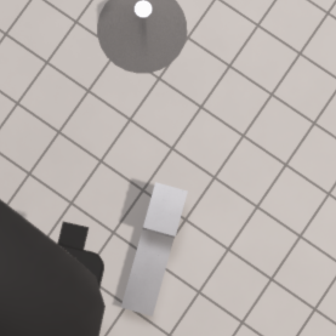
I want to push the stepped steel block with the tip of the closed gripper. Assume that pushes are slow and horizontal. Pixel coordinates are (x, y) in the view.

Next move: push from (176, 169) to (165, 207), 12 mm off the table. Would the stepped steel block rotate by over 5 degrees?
No
